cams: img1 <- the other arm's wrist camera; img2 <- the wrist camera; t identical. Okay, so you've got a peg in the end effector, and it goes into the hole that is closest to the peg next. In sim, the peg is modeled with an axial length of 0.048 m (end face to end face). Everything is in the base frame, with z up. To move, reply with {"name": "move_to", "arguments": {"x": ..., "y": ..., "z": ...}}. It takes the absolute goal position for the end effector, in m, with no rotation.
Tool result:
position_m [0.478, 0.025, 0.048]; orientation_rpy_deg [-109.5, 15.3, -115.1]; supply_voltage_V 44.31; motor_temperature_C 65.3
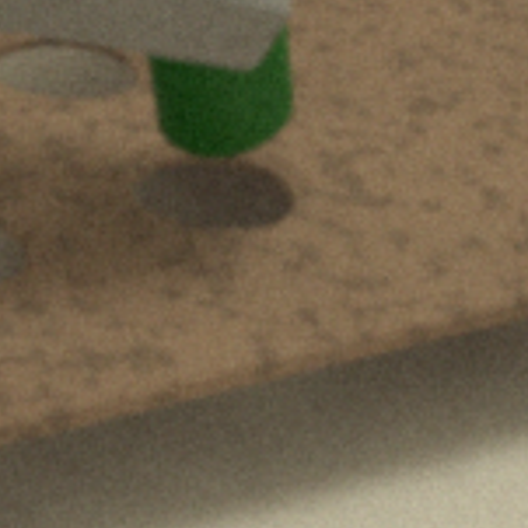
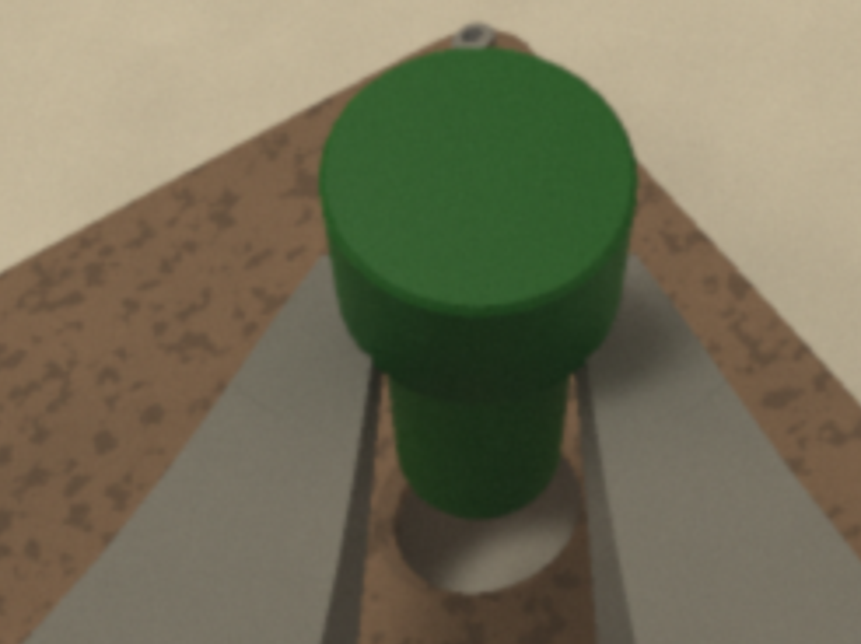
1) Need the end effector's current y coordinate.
0.025
